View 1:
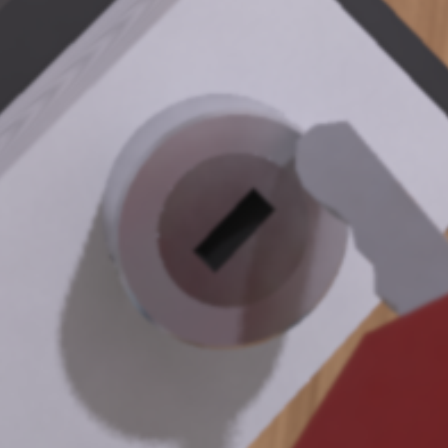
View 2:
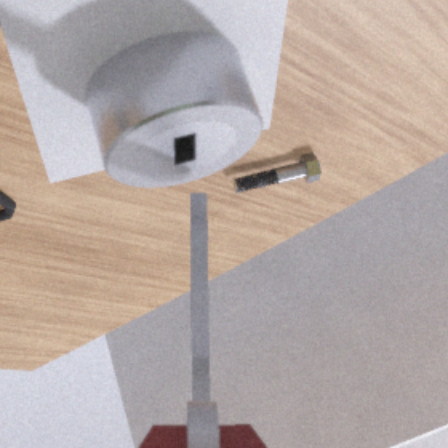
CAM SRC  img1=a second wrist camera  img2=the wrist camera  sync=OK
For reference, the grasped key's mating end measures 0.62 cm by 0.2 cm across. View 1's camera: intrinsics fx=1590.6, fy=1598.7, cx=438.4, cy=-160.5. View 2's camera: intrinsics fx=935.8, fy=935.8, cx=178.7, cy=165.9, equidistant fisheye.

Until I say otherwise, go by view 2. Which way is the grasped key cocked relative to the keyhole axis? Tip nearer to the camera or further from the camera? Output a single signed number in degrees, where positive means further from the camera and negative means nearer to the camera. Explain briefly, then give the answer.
If it were straight, the grasped key would be seen about 67° from end-on
It's seen about 60° from end-on
Its tail end leans 67 - 60 = 7° nearer to the camera, so its tip points further from the camera
Final answer: 7

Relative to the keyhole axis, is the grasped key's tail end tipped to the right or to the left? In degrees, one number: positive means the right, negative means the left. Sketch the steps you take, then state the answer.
Tip at (198, 196)
30 mm back along its center line: (200, 435)
If it were straight, that would be at (271, 431)
The difference has a component of 67.2 px to the left
At about 9.08 px/mm, that's 67.2 / 9.08 = 7.4 mm
Its tail end leans asin(7.4 / 30) = 14° that way, so its tip points to the right
Final answer: -14

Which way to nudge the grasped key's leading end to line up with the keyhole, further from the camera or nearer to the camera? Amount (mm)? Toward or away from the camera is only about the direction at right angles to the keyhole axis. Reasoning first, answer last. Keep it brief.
View 2: tip at (198, 196), keyhole at (185, 149)
View 1: tip at (312, 140), keyhole at (234, 229)
Let g be the gap along the axis, d the offset away from view 2's camera, and s the offset to the right in view 2
s ≈ -0.2 mm
In view 2 it looks 6.1 mm out along the axis: 0.9 g + 0.44 d = 6.1
In view 1 it looks 9.0 mm across the axis (right is positive): 0.97 d - 0.24 s = 9.0
Solving: g = 2.3 mm, d = 9.2 mm
Final answer: Nearer, 9.2 mm

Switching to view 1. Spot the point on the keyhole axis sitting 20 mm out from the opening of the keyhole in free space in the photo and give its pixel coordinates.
(282, 290)

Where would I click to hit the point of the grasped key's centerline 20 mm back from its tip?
(403, 258)

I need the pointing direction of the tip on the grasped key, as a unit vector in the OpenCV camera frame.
[-0.38, -0.23, 0.90]

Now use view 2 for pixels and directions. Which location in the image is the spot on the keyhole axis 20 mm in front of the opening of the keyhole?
(235, 310)

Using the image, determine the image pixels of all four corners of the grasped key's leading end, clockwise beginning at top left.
(190, 193), (206, 193), (206, 200), (190, 200)

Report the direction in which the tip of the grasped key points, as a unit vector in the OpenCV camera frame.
[0.00, -0.85, 0.53]

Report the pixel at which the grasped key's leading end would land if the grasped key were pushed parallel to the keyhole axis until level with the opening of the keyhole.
(193, 181)

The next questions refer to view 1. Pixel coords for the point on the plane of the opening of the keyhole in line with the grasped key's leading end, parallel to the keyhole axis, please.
(307, 136)

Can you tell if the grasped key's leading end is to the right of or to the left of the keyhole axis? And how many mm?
Right, 5.9 mm

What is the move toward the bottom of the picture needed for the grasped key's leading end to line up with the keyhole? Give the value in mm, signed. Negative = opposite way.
7.1

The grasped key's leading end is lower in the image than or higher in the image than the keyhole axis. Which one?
Higher
